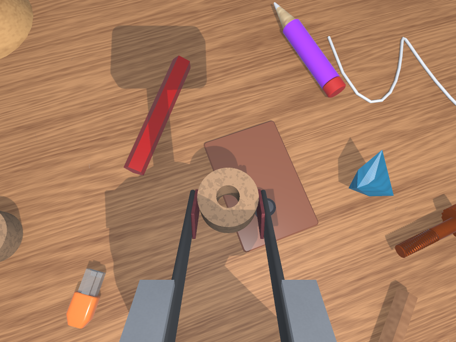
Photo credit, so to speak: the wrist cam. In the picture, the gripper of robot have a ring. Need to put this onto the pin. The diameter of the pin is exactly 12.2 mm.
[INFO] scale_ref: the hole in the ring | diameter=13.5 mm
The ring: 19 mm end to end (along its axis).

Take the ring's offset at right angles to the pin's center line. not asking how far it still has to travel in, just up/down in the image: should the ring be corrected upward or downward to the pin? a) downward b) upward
b

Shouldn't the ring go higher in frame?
Yes

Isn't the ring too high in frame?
No

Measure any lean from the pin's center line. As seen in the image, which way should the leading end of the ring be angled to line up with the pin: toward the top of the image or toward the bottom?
top

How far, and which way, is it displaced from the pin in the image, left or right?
26.9 mm left

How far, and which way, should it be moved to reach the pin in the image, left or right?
26.9 mm right

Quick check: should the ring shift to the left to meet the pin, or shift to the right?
It should shift to the right.
